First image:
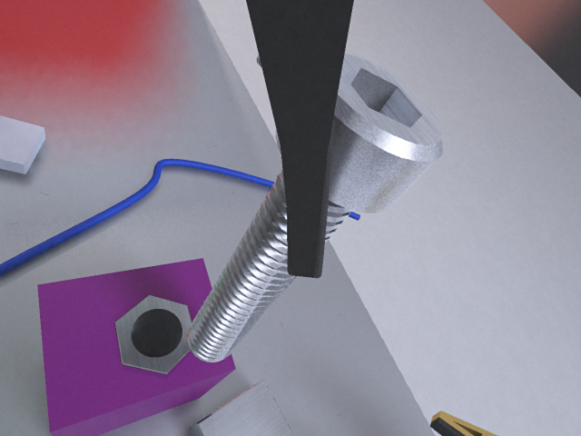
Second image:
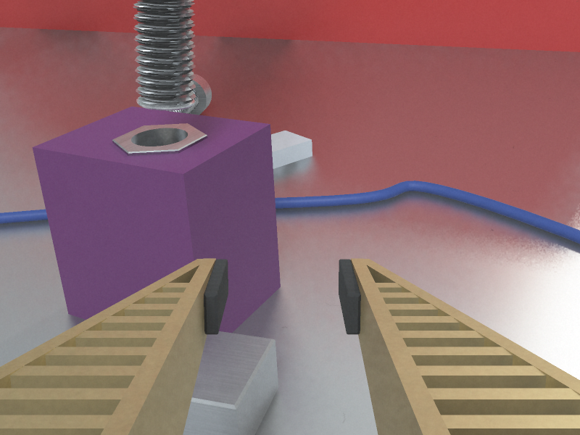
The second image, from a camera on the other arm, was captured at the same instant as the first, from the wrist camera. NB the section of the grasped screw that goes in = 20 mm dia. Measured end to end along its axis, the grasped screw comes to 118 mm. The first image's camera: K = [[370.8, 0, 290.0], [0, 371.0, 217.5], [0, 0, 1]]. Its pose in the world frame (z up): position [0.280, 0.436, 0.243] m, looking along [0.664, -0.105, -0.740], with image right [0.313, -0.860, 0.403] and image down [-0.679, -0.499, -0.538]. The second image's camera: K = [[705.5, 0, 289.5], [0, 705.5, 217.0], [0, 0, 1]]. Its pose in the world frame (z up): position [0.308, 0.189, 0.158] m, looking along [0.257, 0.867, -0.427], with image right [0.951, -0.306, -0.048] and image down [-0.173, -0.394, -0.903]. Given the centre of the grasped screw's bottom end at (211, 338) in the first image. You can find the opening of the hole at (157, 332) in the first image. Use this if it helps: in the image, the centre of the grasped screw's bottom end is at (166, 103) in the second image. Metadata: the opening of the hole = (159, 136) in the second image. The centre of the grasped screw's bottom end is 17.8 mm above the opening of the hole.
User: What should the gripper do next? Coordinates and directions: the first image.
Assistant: Swing the grasped screw's top 5.8 degrees toward the bottom of the picture, pivoting on its leading end. Shift the grasped screw 19.7 mm to the left and 5.5 mm toward the top of the picture. Then push it straight in.
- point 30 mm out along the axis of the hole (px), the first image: (168, 307)
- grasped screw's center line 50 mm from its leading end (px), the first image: (255, 275)
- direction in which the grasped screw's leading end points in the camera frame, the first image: [-0.42, 0.61, 0.67]
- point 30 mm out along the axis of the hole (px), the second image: (148, 56)
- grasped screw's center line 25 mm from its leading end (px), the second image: (164, 28)
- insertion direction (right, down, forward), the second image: [0.05, 0.90, 0.43]
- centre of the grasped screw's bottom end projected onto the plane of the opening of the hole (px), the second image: (172, 153)
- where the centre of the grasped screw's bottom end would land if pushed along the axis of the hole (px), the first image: (201, 350)
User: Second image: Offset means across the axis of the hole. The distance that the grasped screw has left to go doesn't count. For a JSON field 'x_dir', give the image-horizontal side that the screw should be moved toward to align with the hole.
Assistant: left
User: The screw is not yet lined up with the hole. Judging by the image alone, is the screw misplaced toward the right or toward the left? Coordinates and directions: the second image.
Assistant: Toward the right
